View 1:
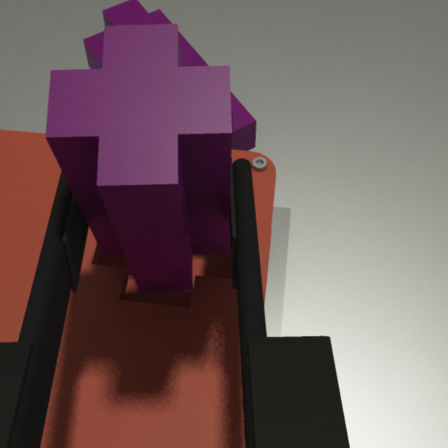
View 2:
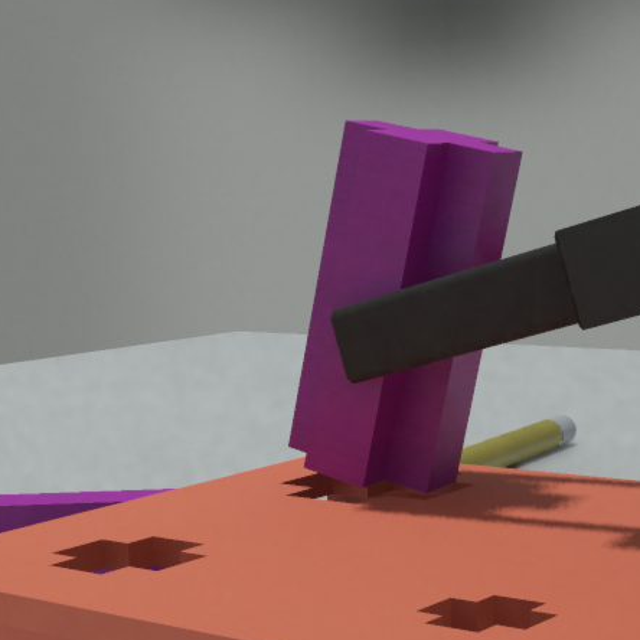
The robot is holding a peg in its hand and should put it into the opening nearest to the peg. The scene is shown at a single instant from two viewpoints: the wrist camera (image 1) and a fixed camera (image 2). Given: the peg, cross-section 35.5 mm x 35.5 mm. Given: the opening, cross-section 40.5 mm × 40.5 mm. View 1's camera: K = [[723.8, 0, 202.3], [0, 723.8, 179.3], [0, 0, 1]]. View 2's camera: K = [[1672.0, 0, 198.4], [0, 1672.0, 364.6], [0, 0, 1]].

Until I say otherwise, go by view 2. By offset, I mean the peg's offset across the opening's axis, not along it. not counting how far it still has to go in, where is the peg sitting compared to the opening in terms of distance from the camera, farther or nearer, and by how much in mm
farther, 0.7 mm

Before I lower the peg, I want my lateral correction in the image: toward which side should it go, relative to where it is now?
The right.

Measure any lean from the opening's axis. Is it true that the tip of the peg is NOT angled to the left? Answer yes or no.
no

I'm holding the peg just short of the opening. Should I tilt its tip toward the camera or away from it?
Toward the camera.
